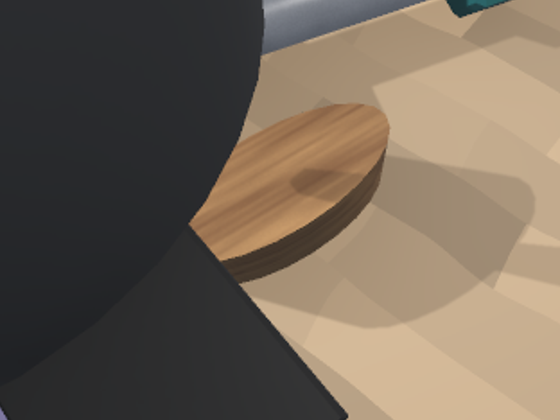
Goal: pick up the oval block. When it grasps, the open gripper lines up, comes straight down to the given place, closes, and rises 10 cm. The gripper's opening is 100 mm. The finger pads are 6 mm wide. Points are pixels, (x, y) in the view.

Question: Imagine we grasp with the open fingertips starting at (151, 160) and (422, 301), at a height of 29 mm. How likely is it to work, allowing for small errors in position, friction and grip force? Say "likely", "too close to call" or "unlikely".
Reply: likely
